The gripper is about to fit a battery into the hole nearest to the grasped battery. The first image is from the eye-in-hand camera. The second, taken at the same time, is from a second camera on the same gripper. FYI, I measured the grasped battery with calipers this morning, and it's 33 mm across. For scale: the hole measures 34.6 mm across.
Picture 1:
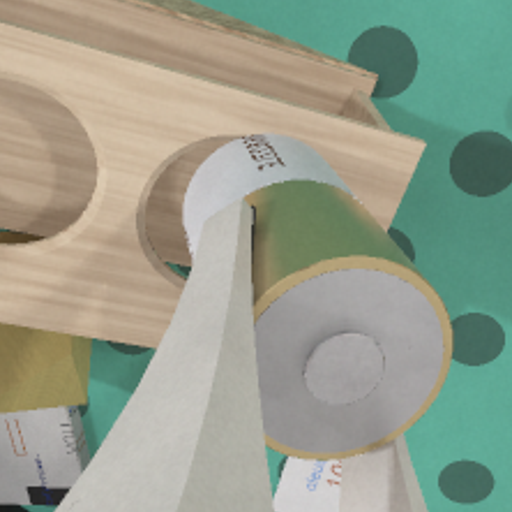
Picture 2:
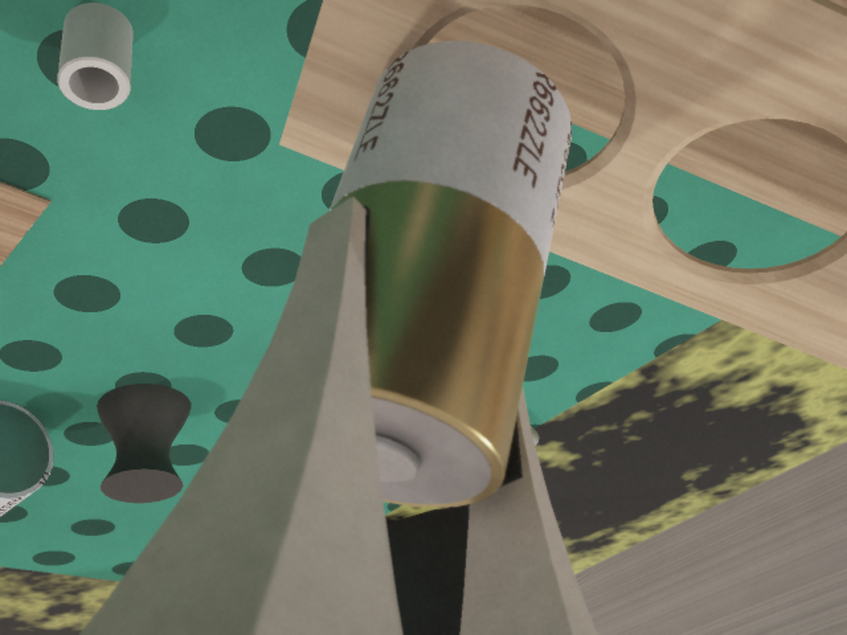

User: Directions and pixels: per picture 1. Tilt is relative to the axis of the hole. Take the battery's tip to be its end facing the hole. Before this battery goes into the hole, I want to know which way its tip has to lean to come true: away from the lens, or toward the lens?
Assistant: Toward the lens

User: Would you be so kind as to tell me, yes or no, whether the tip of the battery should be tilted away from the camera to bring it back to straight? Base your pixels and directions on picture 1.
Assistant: No

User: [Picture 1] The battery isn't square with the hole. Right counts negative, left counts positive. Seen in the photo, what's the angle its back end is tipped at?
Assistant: -4°

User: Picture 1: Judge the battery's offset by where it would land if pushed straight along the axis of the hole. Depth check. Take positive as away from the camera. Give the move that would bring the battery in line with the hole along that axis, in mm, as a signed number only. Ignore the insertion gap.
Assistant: +1.2

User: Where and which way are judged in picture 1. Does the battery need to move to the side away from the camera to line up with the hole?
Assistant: Yes

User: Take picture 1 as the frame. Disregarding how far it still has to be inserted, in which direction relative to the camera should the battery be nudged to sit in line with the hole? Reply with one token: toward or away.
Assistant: away

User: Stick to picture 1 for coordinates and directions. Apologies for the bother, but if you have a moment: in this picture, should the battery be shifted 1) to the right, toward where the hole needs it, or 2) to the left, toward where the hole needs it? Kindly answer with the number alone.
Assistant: 2

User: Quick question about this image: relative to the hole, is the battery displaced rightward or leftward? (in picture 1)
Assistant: It's displaced rightward.
